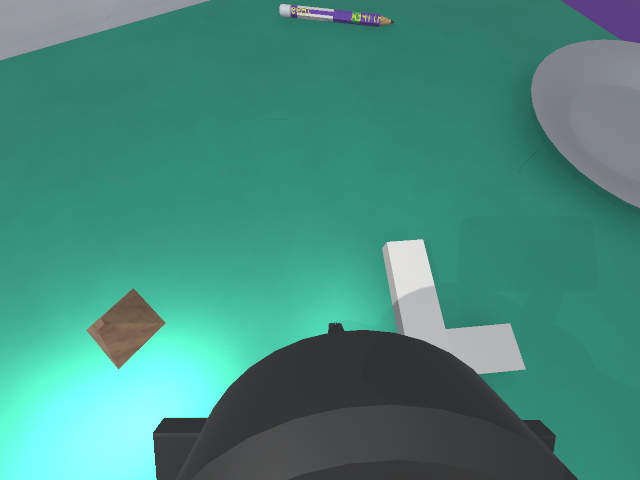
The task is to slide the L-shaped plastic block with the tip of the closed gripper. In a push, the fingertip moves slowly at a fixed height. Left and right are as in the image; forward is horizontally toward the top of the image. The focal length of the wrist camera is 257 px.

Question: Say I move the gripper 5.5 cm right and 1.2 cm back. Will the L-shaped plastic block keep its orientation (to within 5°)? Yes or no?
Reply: No
